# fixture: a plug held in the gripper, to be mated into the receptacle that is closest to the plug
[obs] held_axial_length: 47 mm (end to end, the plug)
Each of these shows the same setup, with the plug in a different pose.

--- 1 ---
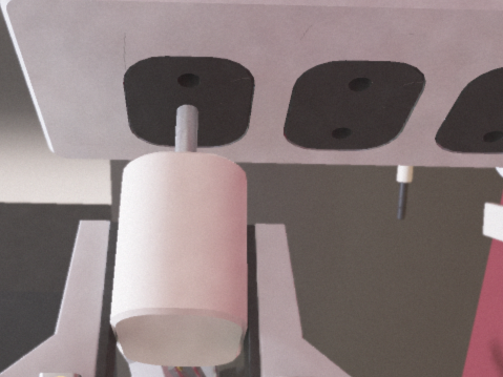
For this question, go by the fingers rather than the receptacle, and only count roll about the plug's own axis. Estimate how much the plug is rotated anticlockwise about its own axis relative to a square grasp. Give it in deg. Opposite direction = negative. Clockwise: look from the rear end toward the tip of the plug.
0.0
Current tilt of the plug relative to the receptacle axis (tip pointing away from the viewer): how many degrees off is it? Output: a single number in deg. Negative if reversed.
0.0
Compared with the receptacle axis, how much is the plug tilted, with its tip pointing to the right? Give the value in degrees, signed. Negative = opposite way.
0.7
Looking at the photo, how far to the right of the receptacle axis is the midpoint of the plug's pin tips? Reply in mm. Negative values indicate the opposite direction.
-0.2
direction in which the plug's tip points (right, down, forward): [0.02, -0.89, 0.45]

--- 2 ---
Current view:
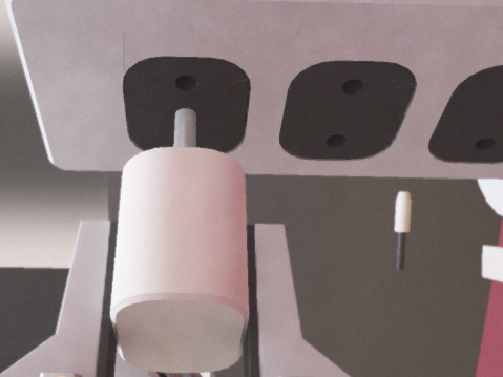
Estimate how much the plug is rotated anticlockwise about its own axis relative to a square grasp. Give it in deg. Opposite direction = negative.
0.0
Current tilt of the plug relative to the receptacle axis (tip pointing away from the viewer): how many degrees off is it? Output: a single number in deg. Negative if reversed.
0.0
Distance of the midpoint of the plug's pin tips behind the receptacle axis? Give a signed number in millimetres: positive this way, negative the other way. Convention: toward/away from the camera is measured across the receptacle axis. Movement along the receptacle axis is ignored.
0.0
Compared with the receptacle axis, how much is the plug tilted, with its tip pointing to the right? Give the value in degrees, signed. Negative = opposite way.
0.0
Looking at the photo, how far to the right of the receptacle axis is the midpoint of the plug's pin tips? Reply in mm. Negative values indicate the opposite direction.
0.0
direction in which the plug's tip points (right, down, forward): [0.01, -0.84, 0.54]

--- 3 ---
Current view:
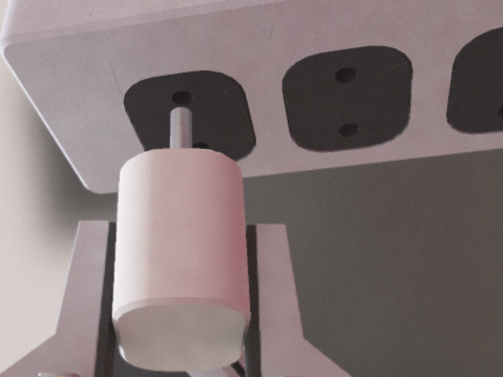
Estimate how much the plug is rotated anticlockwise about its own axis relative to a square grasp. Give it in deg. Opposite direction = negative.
0.0
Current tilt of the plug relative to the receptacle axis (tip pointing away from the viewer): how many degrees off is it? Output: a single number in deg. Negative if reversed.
-1.6
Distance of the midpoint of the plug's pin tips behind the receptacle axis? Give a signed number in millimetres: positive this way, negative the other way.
-6.6
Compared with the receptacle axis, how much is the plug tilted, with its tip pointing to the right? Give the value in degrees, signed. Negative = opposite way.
-1.7
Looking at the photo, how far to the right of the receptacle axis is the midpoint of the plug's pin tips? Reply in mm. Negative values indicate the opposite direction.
-2.4
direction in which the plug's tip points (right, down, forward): [-0.02, -0.86, 0.51]

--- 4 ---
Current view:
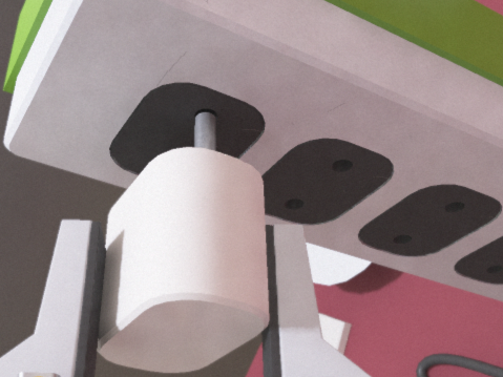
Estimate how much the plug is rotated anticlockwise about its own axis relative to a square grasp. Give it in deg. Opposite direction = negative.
-27.6
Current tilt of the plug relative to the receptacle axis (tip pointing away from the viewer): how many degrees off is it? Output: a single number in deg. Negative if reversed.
0.1
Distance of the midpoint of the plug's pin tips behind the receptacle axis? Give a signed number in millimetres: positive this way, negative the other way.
0.2
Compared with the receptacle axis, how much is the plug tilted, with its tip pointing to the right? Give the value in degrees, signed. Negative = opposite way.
0.1
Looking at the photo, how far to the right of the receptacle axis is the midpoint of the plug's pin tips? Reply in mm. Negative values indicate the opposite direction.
-0.1
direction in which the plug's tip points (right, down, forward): [0.01, -0.84, 0.54]

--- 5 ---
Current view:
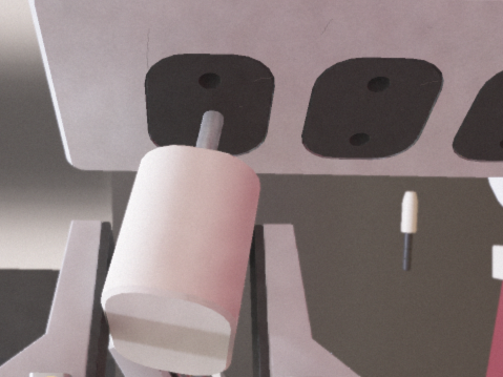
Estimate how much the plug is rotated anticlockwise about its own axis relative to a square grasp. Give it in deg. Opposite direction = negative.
0.0
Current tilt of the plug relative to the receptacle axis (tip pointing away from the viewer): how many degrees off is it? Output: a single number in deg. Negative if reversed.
0.7
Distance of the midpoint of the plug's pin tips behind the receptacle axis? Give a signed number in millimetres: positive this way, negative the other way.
2.4
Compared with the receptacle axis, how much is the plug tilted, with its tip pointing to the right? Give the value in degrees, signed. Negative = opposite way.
10.2
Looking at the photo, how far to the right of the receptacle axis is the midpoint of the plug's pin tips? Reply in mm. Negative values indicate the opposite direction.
0.8
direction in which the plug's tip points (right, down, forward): [0.18, -0.82, 0.54]

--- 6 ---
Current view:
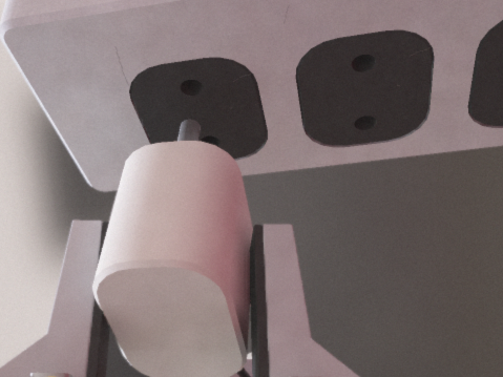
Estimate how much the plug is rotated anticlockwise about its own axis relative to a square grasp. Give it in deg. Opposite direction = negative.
12.4
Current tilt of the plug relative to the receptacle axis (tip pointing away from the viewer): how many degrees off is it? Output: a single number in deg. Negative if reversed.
10.2
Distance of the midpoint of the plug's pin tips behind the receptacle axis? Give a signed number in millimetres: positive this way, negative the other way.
6.0
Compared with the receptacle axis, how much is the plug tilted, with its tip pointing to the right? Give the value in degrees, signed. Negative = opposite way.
5.0
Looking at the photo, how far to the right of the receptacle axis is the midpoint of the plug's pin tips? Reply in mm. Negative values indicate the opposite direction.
-0.2
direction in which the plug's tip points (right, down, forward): [0.10, -0.71, 0.69]
